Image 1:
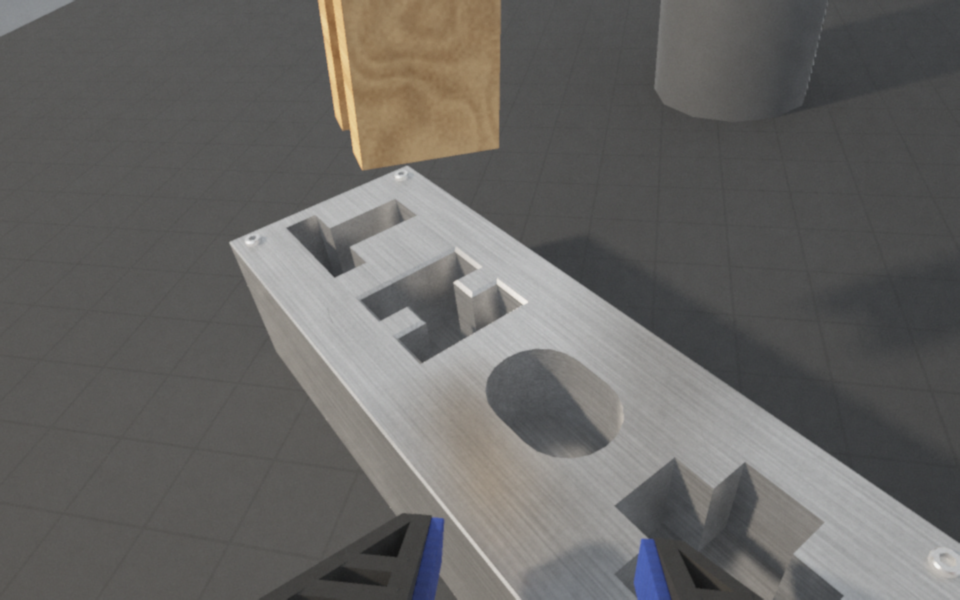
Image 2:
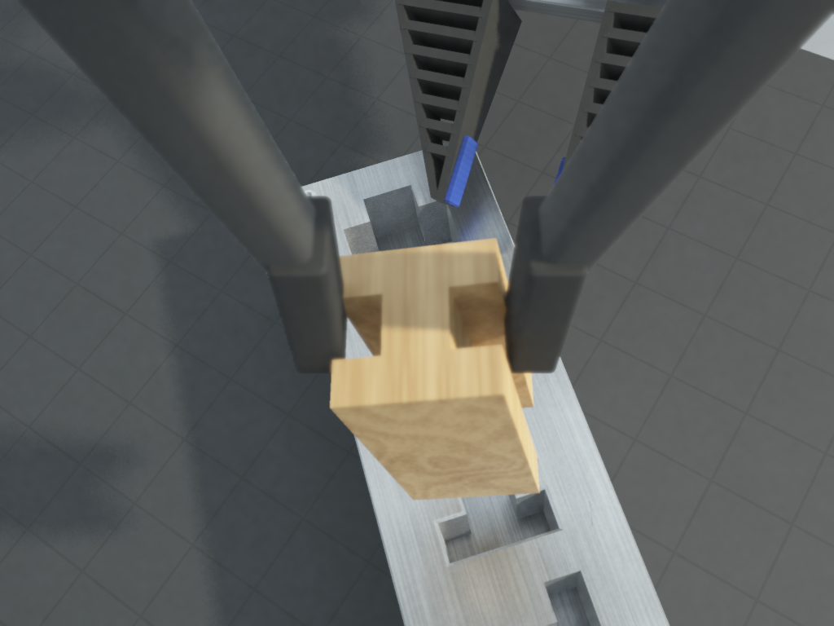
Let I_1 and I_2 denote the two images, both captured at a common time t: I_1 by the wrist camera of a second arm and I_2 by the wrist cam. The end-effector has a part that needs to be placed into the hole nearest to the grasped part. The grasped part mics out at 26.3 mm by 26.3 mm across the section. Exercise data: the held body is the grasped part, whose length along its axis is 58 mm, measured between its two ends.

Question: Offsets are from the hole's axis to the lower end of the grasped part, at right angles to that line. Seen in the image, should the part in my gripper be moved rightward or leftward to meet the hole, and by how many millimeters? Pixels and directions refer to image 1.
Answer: Leftward, 1 mm
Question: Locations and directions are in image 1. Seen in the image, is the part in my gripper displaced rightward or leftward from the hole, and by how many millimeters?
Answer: Rightward, 1 mm
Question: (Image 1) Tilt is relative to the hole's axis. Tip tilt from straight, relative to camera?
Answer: 2.1° toward the camera.
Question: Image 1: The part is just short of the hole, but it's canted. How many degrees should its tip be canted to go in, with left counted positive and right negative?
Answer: -5.5°
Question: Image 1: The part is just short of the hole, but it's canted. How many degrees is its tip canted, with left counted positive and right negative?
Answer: +5.5°
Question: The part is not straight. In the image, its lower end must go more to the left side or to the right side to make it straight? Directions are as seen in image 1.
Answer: right
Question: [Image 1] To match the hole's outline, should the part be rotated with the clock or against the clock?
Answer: against
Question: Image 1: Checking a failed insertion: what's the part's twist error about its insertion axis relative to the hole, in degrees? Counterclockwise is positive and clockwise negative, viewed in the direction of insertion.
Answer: -16.0°
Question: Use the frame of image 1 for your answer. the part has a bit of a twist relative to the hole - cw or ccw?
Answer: cw
